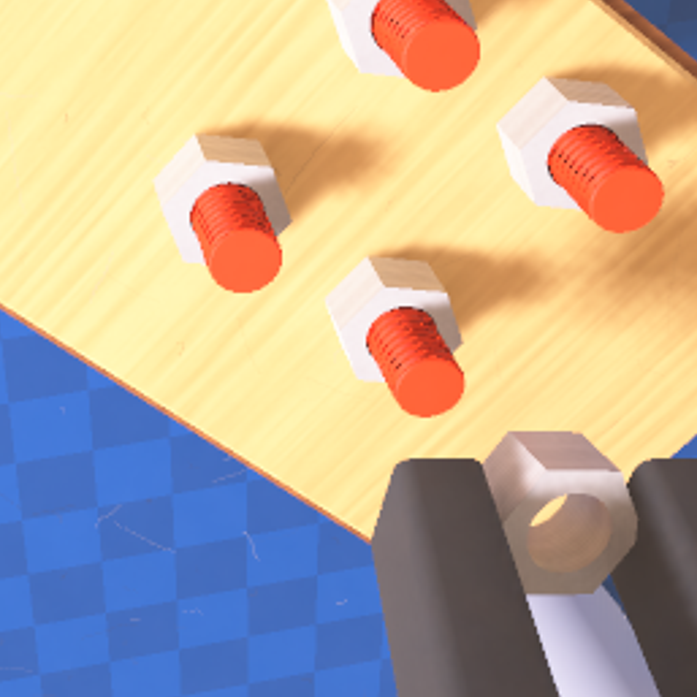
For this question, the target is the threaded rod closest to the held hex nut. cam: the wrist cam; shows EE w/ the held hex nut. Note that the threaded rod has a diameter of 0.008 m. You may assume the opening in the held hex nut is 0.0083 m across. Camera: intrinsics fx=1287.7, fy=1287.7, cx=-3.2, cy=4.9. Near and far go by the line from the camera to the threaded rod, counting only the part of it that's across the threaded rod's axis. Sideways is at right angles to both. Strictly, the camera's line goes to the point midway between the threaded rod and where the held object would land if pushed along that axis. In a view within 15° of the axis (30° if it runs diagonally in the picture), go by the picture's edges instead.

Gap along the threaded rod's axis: 16.5 mm
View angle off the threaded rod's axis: 42.0°
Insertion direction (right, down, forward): [-0.03, -0.36, 0.93]
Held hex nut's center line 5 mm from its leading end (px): (558, 521)
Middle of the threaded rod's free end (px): (430, 389)
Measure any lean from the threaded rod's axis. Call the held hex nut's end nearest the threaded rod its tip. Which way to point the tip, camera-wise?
Toward the camera.
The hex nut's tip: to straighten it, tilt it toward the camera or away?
Toward, by 3.3°.
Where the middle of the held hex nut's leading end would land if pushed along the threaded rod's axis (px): (465, 381)
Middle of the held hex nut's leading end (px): (529, 489)
